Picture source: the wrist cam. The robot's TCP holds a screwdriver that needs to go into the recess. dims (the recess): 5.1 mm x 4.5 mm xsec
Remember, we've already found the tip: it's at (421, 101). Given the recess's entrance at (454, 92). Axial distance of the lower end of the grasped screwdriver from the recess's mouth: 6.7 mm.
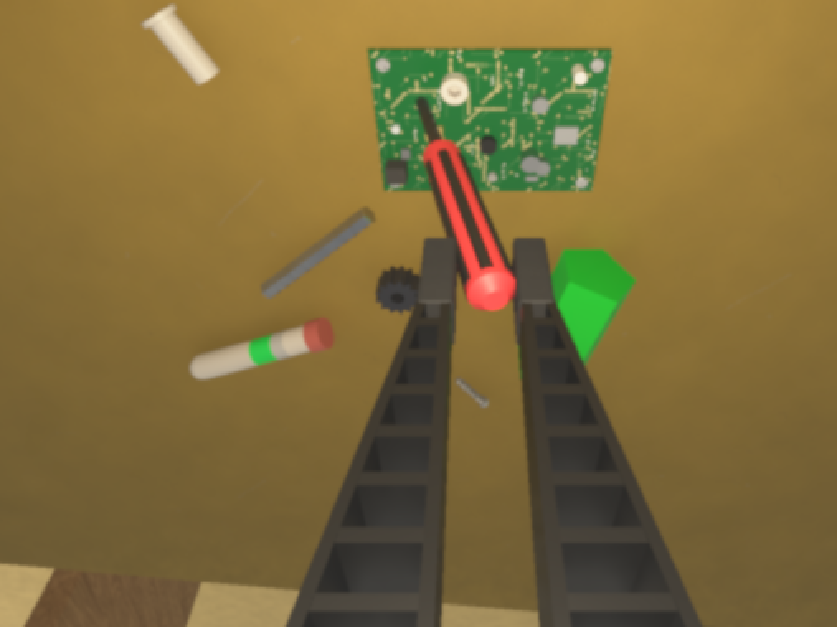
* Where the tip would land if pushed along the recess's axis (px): (422, 94)
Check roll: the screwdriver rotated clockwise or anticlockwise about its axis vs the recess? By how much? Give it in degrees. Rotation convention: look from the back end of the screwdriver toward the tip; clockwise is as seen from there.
Can't tell exactly from this view: somewhere between 29° clockwise and 5° anticlockwise. A closer look or another angle would help.
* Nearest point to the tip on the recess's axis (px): (453, 100)
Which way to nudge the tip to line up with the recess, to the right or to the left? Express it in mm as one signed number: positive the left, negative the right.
-12.1
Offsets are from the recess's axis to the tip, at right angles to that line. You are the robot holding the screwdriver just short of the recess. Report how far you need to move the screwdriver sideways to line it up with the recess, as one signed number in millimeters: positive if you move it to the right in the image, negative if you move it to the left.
+12.1 mm
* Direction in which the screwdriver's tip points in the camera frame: [-0.23, -0.61, 0.76]
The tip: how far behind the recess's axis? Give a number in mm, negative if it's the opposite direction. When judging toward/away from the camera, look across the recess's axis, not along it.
2.5
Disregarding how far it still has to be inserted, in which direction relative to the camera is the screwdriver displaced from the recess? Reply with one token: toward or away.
away
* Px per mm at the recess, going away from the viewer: 2.4
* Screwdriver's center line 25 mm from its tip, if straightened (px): (415, 133)
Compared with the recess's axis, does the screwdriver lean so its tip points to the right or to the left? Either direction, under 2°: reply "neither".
Left
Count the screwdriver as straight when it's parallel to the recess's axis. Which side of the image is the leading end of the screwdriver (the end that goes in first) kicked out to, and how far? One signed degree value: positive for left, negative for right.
13°
